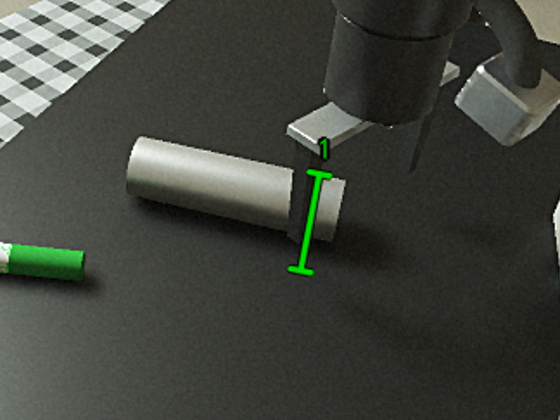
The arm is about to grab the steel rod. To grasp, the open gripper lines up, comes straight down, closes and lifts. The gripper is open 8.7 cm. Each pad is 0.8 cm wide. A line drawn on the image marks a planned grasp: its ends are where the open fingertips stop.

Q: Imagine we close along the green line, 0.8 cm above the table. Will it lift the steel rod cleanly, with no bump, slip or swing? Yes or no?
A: No
